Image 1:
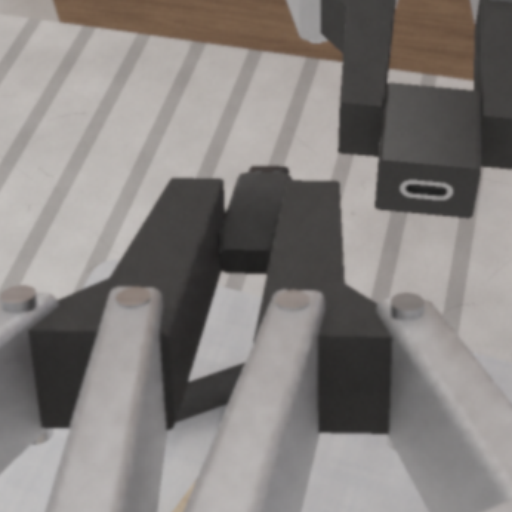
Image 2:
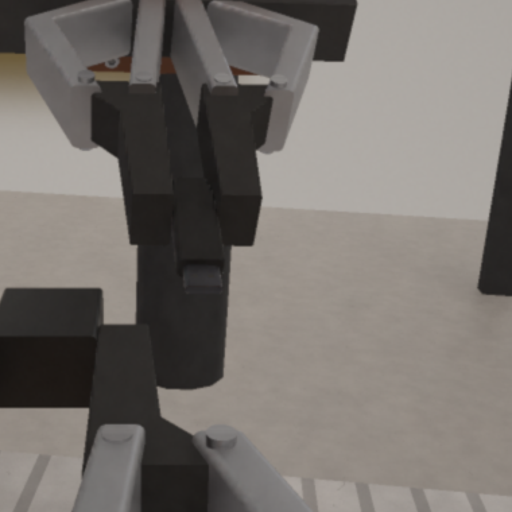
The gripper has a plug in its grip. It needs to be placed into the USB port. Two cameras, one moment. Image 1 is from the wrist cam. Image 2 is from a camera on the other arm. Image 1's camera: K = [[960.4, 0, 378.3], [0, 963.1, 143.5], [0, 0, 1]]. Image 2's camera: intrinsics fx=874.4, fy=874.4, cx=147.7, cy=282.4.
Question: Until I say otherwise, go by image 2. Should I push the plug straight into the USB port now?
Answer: No. Tilt the plug's tail end 4.1° right and 22.0° away from the camera, pivoting on its tip. Roll it 2.7° clockwise, as seen from its tail end. Move the plug 32 mm left and 7 mm away from the camera. Then push it straight in.
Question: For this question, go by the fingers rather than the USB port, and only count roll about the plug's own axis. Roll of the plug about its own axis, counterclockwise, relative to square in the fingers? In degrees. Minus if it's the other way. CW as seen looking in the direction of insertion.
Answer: 0.0
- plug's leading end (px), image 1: (269, 170)
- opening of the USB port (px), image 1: (426, 190)
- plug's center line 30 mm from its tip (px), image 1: (251, 241)
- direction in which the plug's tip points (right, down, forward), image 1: [0.00, -0.38, 0.93]
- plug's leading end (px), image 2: (203, 290)
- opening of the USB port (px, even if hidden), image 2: (54, 320)
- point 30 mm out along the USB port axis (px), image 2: (66, 270)
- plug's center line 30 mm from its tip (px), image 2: (191, 203)
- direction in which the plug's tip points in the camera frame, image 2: [0.05, 0.69, -0.72]
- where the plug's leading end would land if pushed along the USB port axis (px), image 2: (204, 297)
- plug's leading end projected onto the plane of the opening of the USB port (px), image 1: (272, 157)
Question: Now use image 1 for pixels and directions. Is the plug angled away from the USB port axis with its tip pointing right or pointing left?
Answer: left
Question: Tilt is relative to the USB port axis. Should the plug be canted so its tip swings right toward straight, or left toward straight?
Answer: Right
